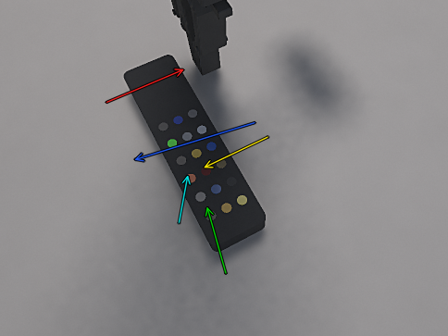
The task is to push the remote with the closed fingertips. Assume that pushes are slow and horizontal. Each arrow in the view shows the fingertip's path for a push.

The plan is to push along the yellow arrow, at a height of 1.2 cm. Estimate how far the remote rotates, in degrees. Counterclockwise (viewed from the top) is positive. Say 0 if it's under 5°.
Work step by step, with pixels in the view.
The push goes from [267, 137] to [204, 167].
In the view, it goes mostly left.
The center of mass is at [191, 146].
The push's line passes below the center of mass.
Pushing left, below the center of mass, turns it clockwise.
Answer: -18
